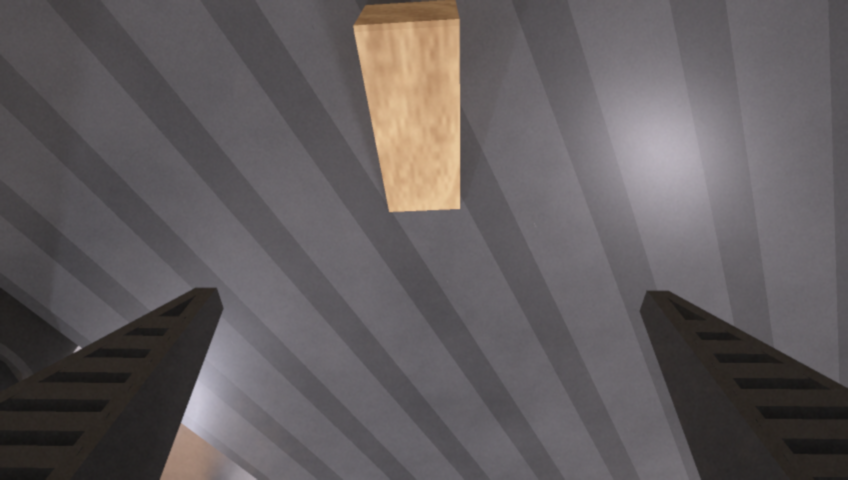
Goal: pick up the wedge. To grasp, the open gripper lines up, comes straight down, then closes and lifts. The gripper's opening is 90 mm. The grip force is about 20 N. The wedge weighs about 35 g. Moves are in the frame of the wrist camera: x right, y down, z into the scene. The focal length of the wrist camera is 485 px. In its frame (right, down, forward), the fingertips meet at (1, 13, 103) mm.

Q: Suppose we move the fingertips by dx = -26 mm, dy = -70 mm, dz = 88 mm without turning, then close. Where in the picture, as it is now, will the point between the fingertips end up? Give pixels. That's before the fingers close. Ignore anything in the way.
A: (362, 95)

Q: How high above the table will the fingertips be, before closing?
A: 11 mm

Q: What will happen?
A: It's held firmly, and lifts cleanly.

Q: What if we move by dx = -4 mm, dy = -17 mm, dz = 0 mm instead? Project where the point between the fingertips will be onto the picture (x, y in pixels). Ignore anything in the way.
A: (410, 221)

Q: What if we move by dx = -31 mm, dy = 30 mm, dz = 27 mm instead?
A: (313, 398)

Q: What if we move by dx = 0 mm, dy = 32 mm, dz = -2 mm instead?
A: (430, 455)

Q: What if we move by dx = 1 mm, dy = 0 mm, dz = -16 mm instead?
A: (437, 310)

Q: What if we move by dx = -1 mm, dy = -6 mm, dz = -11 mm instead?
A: (426, 272)

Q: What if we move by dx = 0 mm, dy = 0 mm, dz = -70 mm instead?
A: (444, 422)

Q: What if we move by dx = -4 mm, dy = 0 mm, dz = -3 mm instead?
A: (410, 301)

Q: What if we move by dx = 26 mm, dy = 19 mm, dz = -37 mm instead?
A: (623, 468)
